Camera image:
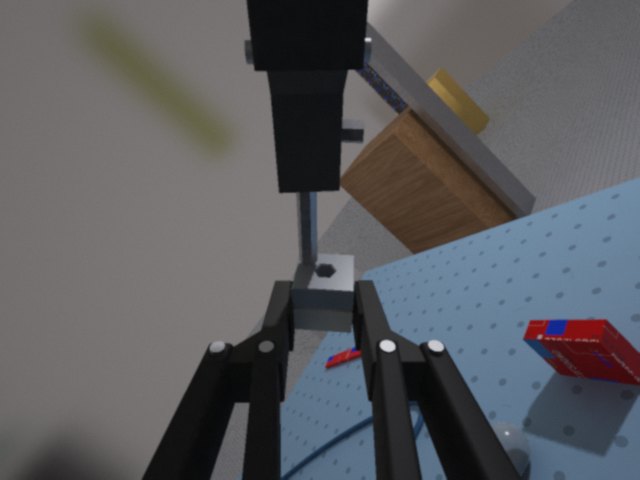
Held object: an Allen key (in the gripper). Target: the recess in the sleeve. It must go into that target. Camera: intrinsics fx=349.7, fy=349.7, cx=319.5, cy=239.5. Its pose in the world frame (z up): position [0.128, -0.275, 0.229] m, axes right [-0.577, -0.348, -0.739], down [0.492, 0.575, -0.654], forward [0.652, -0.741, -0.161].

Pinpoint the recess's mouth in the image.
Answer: (324, 270)
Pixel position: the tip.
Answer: (308, 261)
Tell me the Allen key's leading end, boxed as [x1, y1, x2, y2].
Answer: [300, 256, 315, 265]
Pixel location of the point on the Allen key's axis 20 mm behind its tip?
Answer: (307, 218)
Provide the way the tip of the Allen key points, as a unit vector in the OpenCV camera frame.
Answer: [0.00, 0.81, 0.58]
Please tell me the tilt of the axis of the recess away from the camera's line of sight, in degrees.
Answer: 49 degrees
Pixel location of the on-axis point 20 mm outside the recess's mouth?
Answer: (325, 227)
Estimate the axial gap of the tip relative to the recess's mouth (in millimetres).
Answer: 1 mm
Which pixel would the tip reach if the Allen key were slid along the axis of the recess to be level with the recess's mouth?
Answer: (308, 262)
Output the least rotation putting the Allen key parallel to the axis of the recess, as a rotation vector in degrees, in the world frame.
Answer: [0, 0, 0]
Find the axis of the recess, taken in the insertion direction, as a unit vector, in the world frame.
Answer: [0.78, 0.03, -0.63]
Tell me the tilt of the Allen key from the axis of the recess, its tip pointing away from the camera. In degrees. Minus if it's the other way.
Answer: 0
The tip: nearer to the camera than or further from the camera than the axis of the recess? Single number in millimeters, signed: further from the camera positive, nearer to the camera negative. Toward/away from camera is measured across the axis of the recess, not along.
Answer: +5
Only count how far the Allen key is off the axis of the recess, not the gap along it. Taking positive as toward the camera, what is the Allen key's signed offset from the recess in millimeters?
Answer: -5 mm
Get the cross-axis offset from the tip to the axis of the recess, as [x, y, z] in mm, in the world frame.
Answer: [-4.9, 2.1, -6.0]
